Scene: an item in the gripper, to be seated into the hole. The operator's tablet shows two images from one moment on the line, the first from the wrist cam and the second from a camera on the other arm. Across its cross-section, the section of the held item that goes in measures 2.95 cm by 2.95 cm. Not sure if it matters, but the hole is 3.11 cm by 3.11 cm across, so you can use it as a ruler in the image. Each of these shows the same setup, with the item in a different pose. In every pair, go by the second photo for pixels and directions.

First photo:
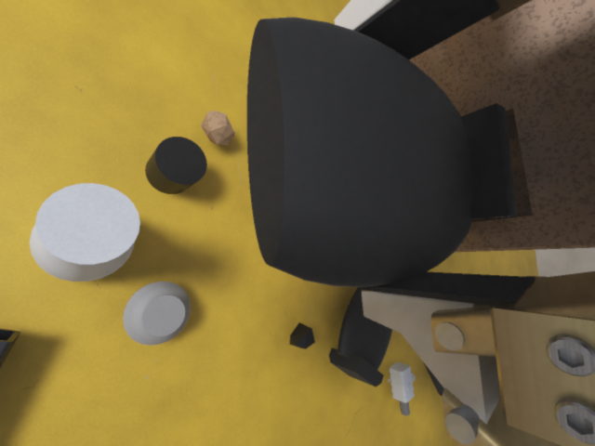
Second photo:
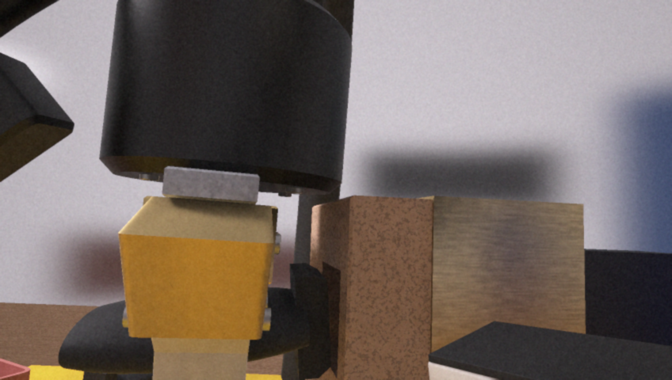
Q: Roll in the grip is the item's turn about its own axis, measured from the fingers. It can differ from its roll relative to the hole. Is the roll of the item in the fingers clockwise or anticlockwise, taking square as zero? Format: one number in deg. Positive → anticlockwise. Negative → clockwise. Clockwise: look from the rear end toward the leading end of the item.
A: 0
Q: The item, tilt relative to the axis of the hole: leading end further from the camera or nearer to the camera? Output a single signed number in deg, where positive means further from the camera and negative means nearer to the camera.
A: -3
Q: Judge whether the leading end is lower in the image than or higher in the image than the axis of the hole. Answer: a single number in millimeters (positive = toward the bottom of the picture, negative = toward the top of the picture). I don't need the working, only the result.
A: 0.0
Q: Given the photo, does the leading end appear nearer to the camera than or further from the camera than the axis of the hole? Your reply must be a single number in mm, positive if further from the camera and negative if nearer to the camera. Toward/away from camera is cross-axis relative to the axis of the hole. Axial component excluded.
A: 0.0
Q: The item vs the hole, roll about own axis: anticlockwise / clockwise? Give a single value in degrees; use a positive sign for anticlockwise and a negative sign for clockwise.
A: -2
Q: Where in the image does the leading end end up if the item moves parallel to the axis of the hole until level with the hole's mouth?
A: [329, 313]
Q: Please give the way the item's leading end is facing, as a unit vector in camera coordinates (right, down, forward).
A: [0.99, -0.04, 0.16]
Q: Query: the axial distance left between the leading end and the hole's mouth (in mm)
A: 1.8

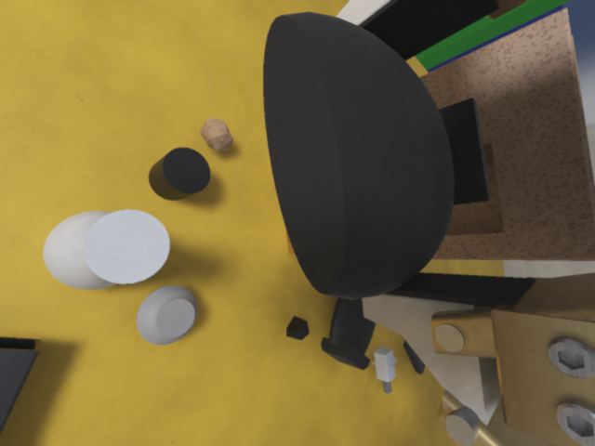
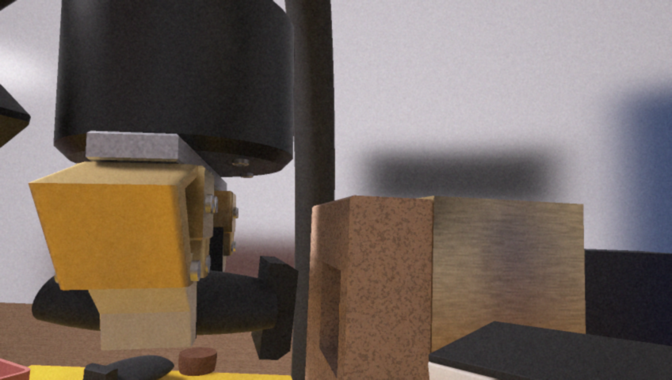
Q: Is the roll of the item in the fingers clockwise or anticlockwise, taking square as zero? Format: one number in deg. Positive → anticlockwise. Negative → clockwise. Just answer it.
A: 0
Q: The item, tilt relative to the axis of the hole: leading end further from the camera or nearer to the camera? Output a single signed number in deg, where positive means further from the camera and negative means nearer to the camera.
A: 5
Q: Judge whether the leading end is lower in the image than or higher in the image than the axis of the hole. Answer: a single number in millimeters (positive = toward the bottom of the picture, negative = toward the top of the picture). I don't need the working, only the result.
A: -3.2
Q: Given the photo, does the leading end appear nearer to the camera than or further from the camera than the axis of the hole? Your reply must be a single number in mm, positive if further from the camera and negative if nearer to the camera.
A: 10.8
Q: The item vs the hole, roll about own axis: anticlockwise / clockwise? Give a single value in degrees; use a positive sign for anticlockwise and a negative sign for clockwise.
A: 0
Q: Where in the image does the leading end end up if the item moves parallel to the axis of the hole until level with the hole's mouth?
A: [323, 303]
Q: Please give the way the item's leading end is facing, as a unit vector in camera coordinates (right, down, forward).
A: [0.96, 0.12, 0.26]
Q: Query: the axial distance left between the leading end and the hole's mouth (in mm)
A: 12.6

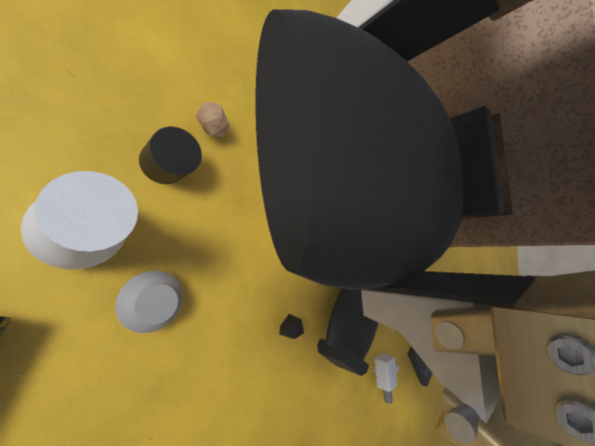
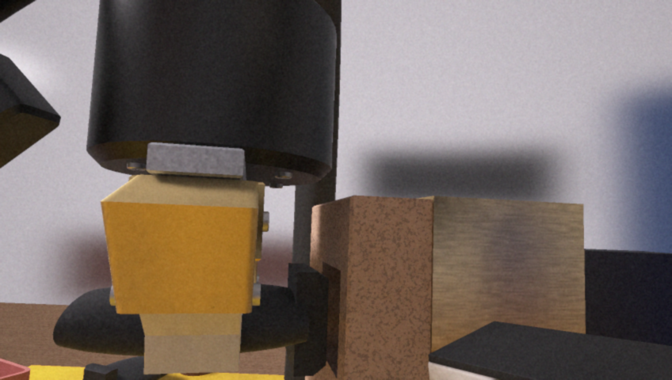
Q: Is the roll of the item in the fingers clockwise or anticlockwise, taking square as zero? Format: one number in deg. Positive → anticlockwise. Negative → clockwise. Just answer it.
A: 0
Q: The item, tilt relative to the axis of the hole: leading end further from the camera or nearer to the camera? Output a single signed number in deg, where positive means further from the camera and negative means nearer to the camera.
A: 0
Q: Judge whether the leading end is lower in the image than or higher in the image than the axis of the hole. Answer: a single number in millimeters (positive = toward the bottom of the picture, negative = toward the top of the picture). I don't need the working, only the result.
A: -0.1
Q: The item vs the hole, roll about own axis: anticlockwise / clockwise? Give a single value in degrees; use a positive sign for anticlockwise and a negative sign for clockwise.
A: 0
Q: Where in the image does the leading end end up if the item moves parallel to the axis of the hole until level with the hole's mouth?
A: [329, 312]
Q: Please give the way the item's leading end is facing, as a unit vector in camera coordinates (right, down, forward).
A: [0.98, 0.05, 0.19]
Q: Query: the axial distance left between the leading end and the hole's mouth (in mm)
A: 2.8
